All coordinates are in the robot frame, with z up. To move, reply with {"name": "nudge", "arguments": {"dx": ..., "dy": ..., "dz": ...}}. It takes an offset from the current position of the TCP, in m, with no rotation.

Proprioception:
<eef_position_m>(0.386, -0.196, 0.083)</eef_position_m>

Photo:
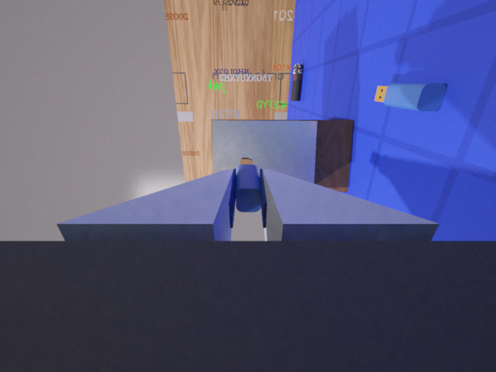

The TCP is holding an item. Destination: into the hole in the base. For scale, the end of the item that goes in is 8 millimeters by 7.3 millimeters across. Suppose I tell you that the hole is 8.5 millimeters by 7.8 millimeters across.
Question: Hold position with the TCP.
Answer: {"name": "nudge", "arguments": {"dx": 0.000, "dy": 0.000, "dz": 0.000}}
